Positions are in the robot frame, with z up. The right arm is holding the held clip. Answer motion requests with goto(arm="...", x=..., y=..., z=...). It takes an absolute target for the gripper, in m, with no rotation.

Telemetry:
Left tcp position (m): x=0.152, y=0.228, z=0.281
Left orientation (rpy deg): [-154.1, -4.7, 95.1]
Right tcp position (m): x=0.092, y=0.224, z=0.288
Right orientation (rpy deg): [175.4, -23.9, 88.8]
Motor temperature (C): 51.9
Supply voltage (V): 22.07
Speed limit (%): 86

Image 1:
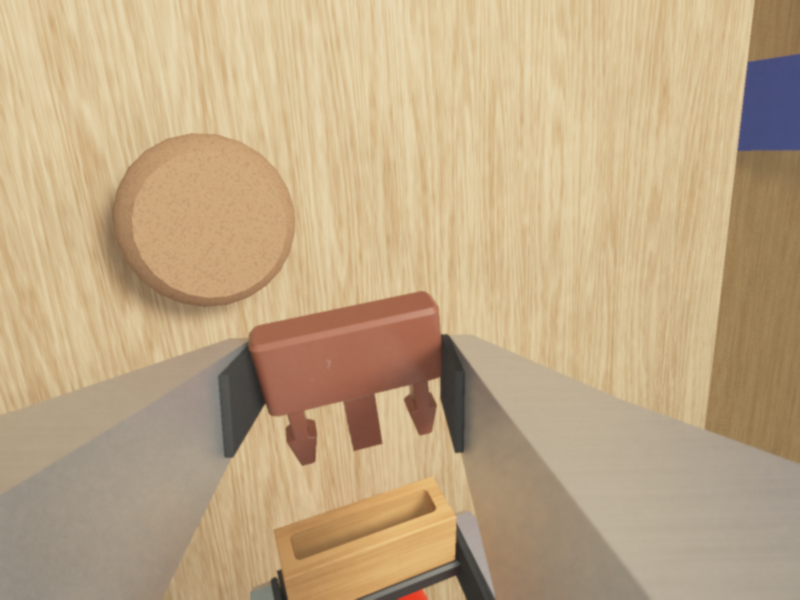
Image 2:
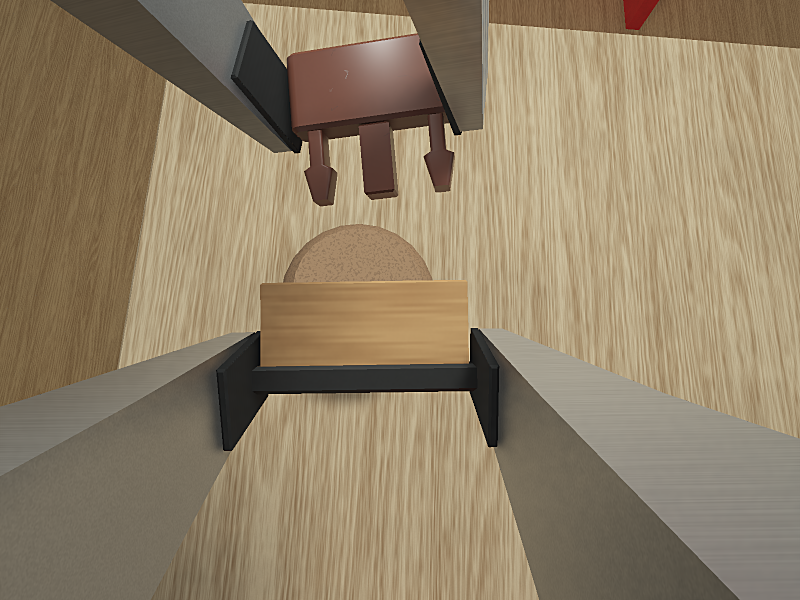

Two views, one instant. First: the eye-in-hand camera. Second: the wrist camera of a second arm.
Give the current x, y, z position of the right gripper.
x=0.092, y=0.224, z=0.288

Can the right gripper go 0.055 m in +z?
goto(arm="right", x=0.092, y=0.224, z=0.343)
